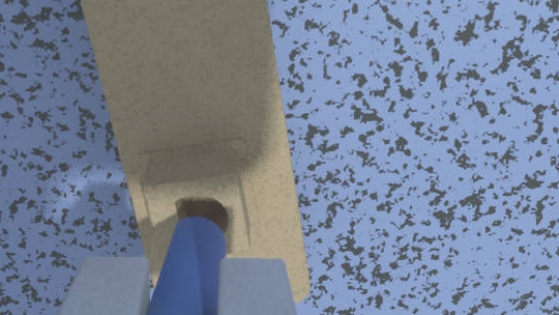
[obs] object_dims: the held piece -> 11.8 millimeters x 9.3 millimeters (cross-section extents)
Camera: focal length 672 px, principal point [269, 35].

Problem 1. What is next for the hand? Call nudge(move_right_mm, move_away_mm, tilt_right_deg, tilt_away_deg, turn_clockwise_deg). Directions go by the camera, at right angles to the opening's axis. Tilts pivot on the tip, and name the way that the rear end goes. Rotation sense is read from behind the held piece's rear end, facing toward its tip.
nudge(0.0, 0.0, 3, 18, -11)
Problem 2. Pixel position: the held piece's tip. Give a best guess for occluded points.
[195, 246]
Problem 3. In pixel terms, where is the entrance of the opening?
[197, 220]
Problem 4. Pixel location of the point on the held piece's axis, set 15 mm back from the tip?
[187, 278]
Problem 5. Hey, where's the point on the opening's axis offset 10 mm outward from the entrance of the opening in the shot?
[194, 253]
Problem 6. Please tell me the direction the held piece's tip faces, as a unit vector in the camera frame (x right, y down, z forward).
[-0.03, -0.04, 1.00]
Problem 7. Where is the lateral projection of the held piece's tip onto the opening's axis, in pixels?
[195, 246]
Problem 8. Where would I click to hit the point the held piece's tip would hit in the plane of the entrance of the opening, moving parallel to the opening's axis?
[197, 220]
